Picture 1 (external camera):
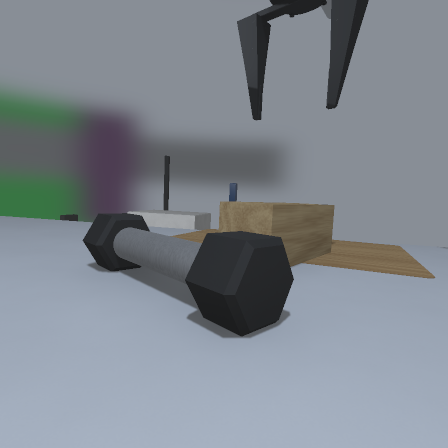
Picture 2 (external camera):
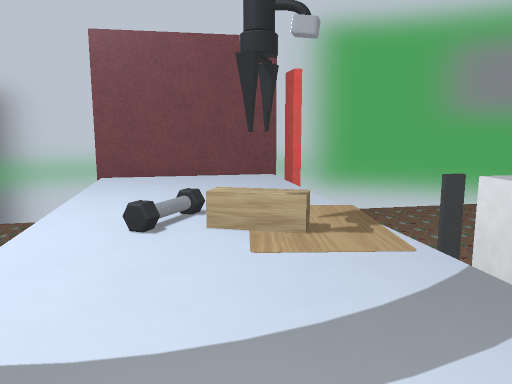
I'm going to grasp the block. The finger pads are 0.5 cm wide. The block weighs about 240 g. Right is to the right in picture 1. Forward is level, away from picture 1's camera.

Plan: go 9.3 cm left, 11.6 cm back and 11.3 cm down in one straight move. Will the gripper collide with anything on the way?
Yes.
